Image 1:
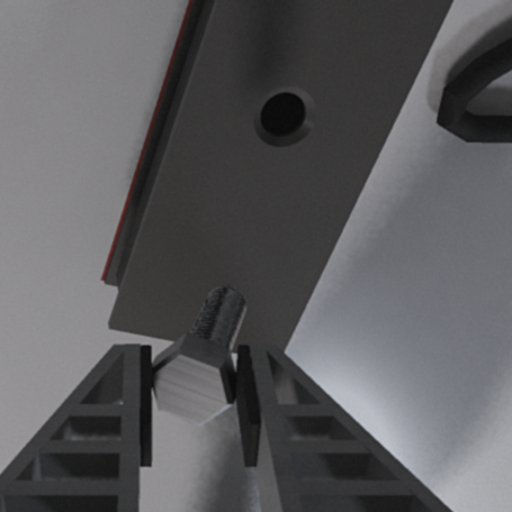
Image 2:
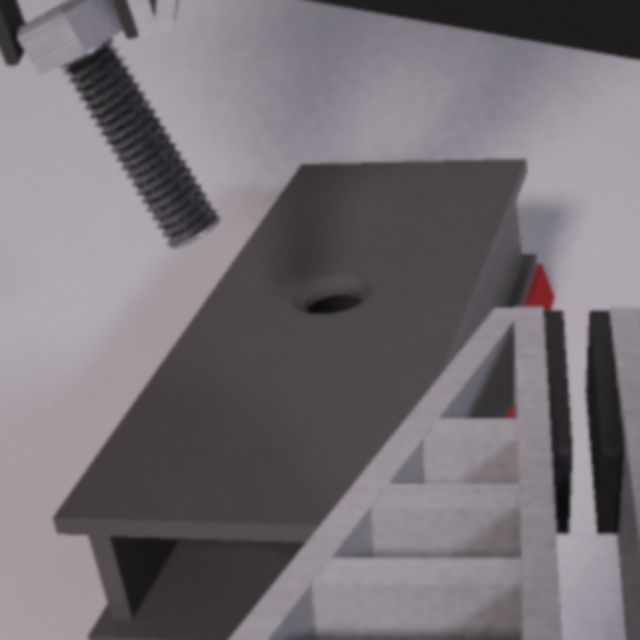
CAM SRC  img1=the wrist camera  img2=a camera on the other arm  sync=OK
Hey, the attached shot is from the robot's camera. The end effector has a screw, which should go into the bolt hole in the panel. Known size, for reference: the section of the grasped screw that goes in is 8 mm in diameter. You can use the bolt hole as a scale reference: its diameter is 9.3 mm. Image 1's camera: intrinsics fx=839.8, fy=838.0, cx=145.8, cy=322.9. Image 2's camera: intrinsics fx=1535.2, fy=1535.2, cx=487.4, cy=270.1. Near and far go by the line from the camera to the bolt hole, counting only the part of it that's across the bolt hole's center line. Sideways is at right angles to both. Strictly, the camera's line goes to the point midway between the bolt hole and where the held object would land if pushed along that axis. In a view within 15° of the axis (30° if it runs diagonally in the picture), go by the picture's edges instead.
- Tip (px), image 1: (227, 303)
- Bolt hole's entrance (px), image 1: (284, 117)
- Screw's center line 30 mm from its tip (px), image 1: (194, 378)
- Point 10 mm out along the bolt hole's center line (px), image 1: (296, 136)
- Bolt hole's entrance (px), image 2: (331, 294)
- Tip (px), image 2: (196, 233)
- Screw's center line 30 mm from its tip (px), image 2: (74, 33)
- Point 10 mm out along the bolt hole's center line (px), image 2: (321, 237)
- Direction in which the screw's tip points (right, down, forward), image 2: [0.46, 0.84, 0.31]
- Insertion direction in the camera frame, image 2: [0.11, 0.88, 0.46]
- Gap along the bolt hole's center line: 25.7 mm
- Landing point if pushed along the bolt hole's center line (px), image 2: (232, 397)
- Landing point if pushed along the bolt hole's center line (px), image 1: (207, 238)
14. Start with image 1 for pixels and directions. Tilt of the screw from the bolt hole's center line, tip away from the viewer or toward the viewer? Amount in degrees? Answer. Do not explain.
Away, 17°
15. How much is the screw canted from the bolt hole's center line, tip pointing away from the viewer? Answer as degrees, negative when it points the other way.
17
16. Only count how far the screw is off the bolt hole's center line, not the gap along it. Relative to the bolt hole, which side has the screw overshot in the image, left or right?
Left
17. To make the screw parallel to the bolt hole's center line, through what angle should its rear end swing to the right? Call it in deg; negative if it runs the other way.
14
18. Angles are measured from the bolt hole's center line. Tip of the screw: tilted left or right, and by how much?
Right by 14°
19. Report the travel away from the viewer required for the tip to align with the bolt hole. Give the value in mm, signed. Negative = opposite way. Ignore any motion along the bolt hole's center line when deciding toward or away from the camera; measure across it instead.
-18.2
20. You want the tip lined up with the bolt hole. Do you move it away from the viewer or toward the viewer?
Toward
